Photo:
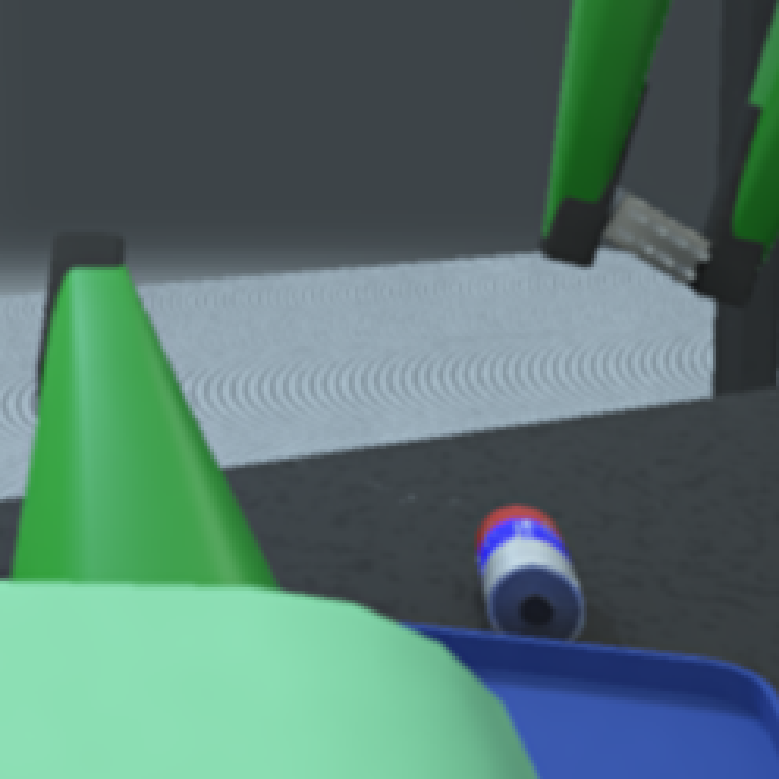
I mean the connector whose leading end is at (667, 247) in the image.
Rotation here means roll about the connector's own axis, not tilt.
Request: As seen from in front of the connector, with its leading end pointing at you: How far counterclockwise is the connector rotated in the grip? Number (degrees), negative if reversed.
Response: -18.3
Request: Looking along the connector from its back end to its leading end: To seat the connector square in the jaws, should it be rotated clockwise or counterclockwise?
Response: clockwise
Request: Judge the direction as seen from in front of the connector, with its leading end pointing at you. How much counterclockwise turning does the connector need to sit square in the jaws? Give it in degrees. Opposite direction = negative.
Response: 18.3
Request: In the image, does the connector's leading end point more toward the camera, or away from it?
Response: toward
